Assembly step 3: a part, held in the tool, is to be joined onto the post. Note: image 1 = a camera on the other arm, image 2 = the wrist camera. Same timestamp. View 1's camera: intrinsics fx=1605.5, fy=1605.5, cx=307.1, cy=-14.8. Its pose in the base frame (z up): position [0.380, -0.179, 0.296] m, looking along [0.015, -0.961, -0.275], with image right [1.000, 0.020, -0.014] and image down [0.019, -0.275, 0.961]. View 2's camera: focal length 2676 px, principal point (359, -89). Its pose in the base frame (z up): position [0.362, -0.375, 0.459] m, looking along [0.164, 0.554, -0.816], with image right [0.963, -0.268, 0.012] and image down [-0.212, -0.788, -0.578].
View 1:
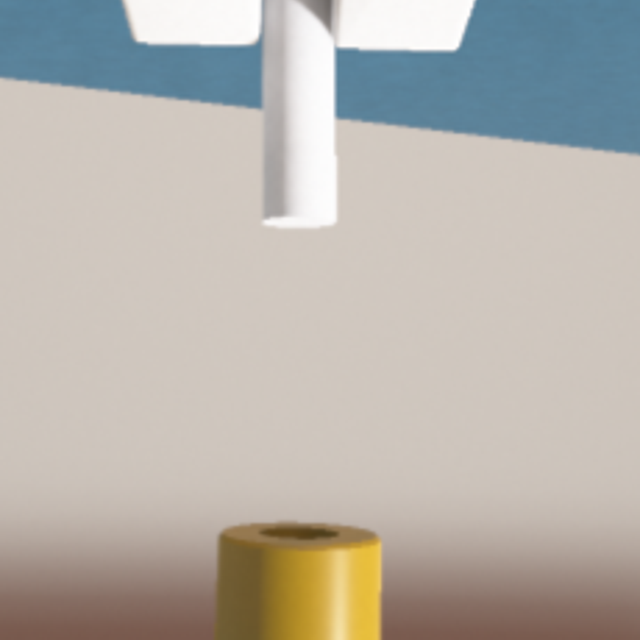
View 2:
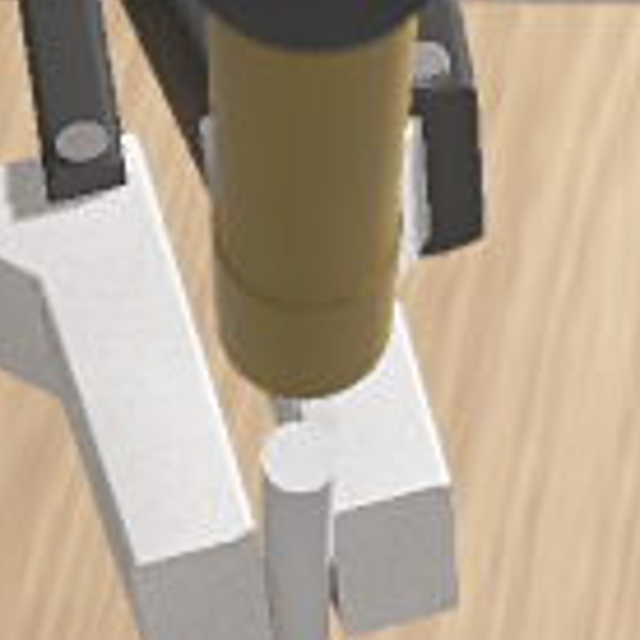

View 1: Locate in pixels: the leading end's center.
(299, 533)
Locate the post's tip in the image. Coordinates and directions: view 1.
(298, 222)
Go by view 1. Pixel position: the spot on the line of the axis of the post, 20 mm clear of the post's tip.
(299, 504)
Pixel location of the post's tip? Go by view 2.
(300, 457)
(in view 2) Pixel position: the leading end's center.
(304, 316)
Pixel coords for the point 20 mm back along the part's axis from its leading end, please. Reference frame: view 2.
(307, 188)
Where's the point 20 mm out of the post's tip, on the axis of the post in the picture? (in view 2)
(302, 329)
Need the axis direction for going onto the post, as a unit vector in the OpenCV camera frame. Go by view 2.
[-0.03, 0.58, 0.81]
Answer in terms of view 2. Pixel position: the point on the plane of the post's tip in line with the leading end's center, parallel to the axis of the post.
(300, 458)
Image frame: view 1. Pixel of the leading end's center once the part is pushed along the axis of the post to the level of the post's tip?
(299, 222)
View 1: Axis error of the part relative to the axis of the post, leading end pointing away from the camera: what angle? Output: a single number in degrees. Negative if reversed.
-5
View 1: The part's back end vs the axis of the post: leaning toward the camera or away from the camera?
away
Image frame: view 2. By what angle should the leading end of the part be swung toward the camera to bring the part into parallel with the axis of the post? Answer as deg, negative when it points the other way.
5
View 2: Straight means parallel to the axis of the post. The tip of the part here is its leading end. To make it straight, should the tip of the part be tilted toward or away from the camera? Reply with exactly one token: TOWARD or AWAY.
TOWARD
